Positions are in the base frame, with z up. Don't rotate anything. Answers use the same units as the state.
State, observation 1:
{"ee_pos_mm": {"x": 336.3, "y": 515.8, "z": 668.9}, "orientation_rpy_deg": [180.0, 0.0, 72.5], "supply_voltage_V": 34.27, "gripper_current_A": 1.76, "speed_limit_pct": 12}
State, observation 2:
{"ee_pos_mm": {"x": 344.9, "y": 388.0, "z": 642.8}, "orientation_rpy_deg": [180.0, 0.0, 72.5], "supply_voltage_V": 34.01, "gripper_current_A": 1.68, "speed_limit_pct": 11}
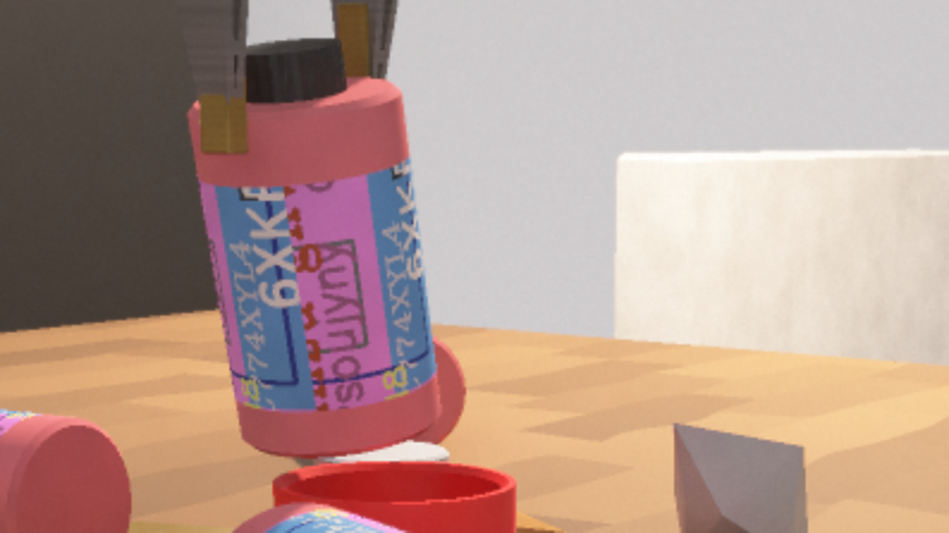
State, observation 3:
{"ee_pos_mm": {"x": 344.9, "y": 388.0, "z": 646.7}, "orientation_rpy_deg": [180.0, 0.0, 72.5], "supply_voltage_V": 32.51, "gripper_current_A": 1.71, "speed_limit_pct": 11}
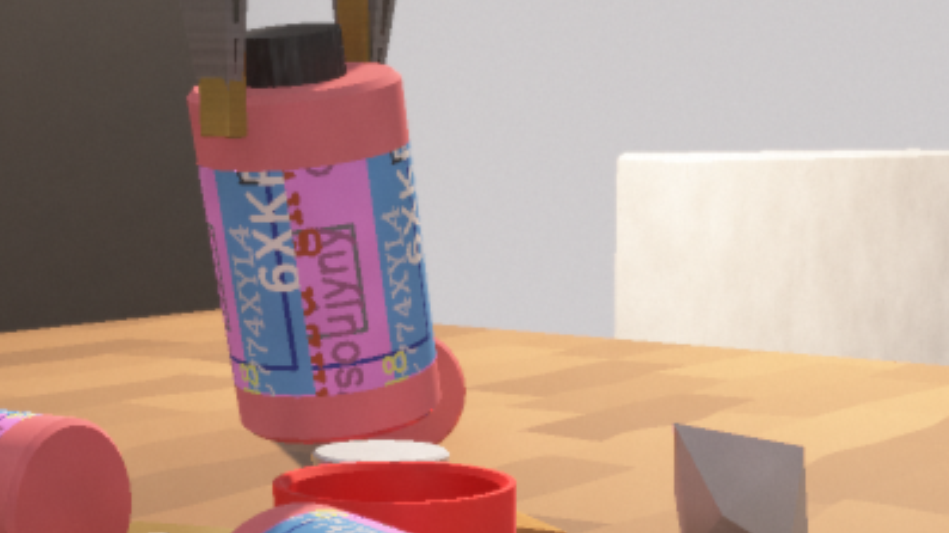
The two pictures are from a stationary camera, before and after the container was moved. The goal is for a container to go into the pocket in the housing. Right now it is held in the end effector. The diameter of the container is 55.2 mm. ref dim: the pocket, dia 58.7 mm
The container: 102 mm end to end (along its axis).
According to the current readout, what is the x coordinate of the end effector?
344.9 mm
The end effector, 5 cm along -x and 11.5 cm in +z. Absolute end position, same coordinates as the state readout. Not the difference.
{"x": 294.9, "y": 388.0, "z": 761.7}
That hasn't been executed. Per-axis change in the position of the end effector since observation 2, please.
{"x": 0.0, "y": 0.0, "z": 3.9}
